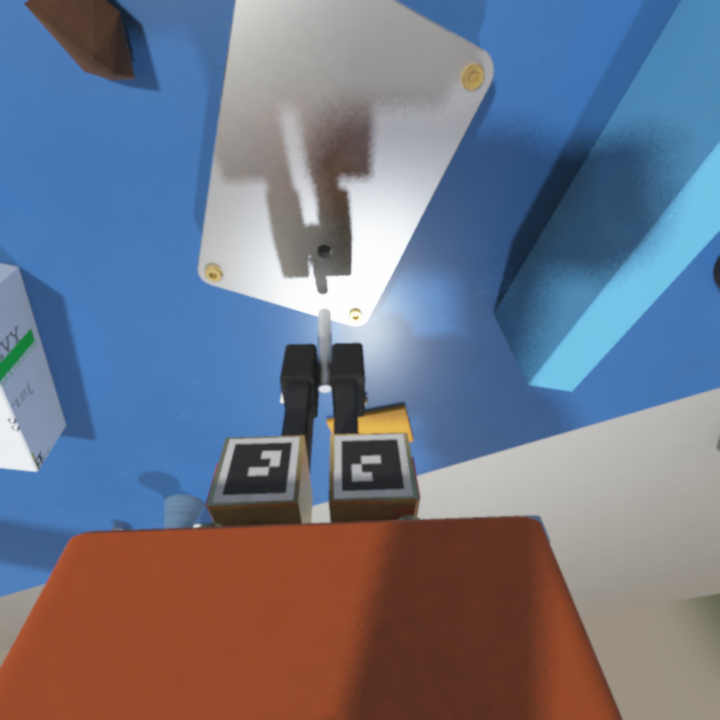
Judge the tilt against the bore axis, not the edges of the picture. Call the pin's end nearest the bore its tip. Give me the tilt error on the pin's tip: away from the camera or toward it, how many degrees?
Toward the camera, 7.6°
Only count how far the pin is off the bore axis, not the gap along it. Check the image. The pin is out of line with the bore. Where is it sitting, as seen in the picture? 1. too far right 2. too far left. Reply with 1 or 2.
1
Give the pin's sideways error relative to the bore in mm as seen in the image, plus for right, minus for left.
+0.7 mm
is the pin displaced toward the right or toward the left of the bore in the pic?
toward the right
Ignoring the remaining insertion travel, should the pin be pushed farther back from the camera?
No.
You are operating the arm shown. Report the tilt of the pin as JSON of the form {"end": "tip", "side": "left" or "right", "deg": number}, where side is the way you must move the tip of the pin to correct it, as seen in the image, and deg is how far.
{"end": "tip", "side": "right", "deg": 1.6}
